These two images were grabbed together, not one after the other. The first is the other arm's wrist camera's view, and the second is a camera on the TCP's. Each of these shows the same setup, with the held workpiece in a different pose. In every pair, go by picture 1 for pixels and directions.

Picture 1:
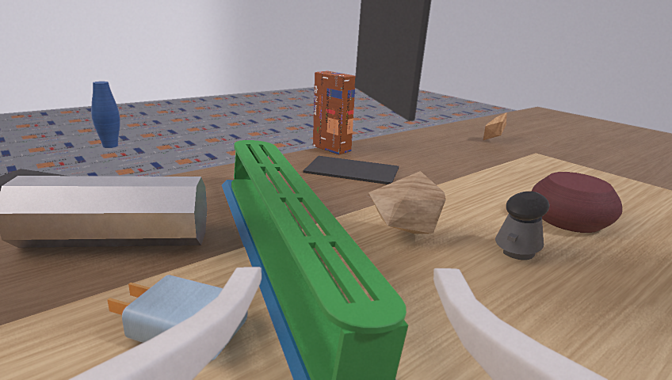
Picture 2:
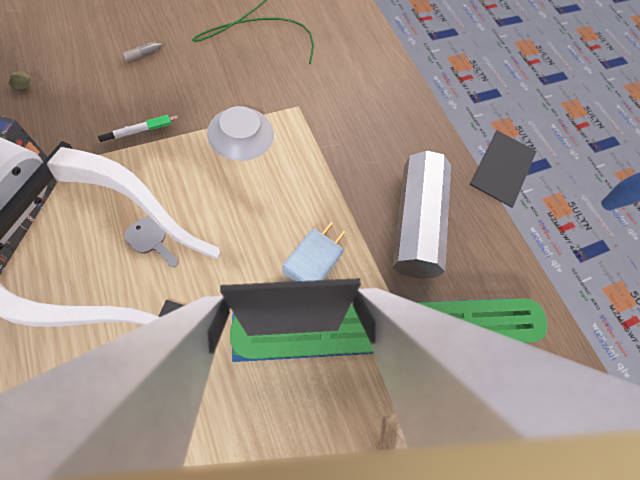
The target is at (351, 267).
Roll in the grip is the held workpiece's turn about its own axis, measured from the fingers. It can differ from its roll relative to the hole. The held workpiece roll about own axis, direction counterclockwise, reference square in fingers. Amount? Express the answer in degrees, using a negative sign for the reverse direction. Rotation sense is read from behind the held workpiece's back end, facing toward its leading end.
0

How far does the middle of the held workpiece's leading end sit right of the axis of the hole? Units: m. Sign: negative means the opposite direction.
0.000

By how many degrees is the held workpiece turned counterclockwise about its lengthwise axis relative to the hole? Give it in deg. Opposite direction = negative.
0

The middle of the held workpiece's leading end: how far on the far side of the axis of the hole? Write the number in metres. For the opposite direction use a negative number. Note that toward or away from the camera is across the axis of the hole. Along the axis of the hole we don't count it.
0.000

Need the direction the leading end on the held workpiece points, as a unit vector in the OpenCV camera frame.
[-0.06, 0.90, 0.44]

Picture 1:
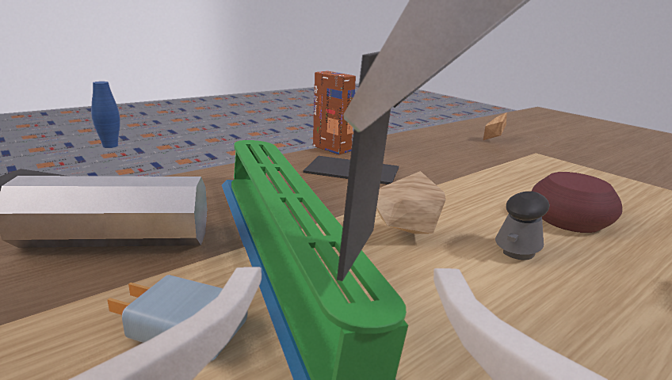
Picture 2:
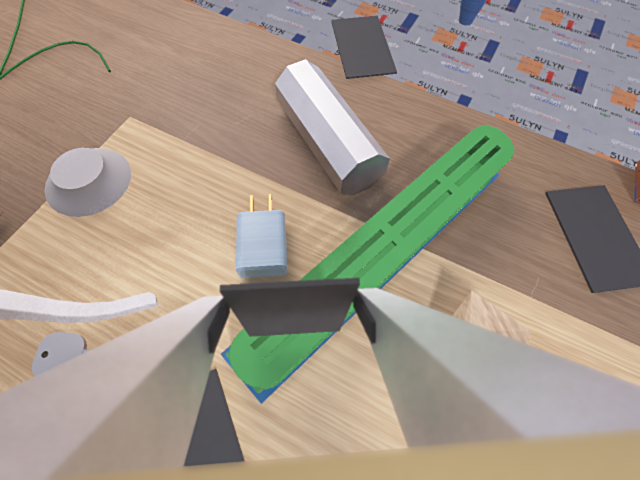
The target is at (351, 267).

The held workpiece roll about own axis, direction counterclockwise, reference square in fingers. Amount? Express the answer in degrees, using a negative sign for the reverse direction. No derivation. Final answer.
0

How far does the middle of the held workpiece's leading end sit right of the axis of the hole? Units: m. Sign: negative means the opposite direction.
0.001

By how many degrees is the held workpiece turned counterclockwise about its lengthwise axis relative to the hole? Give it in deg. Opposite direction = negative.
-39

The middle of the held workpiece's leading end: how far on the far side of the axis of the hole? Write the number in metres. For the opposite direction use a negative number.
-0.003

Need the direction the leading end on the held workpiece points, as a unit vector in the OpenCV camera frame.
[-0.10, 0.92, 0.37]

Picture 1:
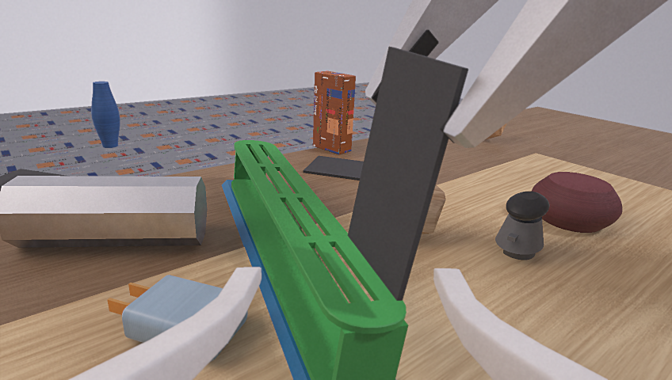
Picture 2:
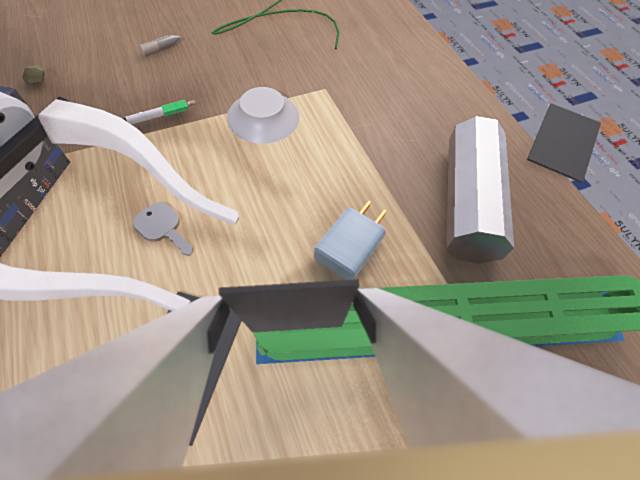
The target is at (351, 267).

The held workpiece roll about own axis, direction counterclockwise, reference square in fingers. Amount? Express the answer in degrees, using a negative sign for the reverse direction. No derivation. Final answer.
0

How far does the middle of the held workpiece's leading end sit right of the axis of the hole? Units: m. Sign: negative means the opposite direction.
0.008

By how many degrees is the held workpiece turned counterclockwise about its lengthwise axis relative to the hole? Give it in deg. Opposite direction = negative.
0

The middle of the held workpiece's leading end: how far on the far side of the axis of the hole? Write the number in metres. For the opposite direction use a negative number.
-0.011

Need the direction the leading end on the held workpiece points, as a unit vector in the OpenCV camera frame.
[-0.18, 0.91, 0.36]

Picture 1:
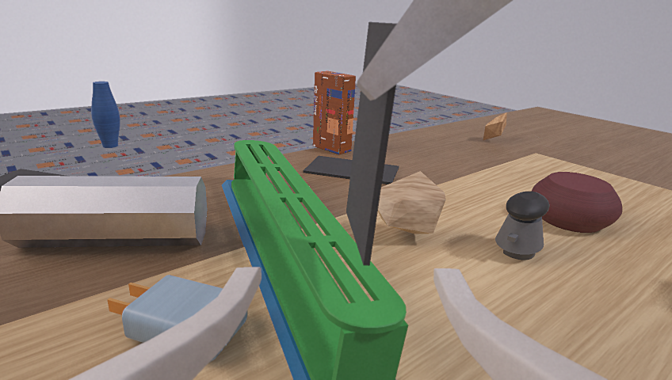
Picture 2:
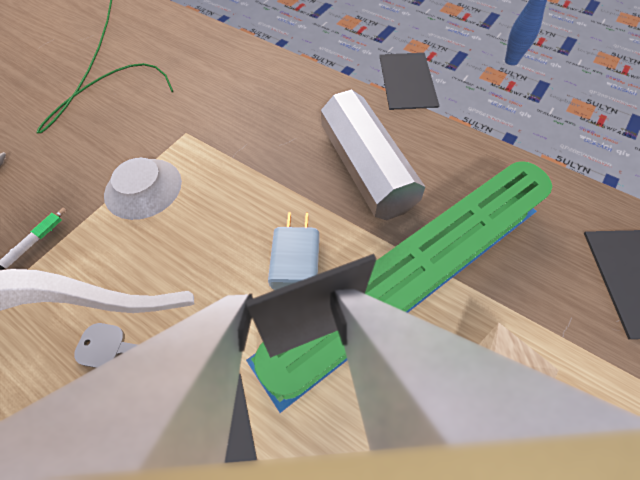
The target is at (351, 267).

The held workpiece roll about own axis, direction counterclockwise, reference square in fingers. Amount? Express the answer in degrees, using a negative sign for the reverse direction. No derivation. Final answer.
18

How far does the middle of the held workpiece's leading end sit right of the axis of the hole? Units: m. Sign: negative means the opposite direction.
0.000

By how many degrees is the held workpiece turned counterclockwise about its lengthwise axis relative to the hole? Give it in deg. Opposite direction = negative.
-15

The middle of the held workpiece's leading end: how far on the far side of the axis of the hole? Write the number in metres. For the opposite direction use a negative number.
-0.006

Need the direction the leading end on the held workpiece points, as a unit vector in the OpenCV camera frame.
[-0.10, 0.93, 0.35]

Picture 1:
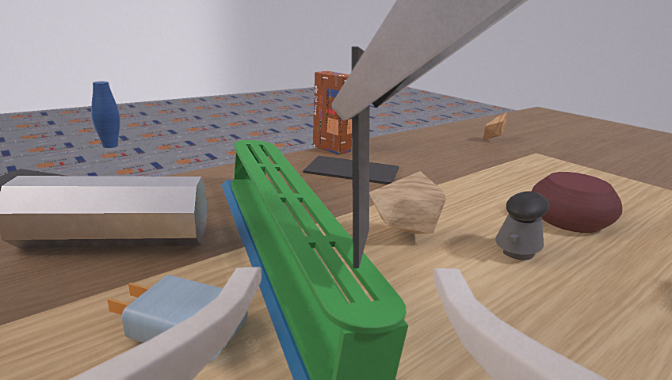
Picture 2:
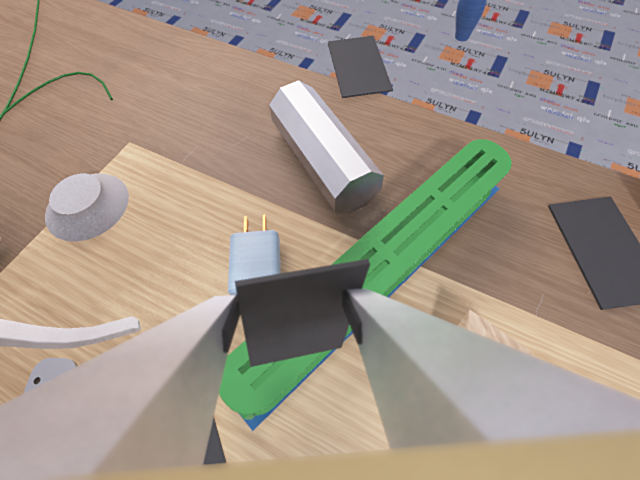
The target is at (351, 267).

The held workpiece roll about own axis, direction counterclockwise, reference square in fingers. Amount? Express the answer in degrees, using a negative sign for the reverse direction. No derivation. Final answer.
9

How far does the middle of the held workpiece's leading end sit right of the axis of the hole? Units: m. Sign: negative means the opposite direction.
0.003

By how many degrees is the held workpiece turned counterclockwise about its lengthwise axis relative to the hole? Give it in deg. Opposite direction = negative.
-30

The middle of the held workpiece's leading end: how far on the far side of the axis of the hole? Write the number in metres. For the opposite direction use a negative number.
0.004

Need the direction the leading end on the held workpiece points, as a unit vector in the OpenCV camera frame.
[0.02, 0.97, 0.24]
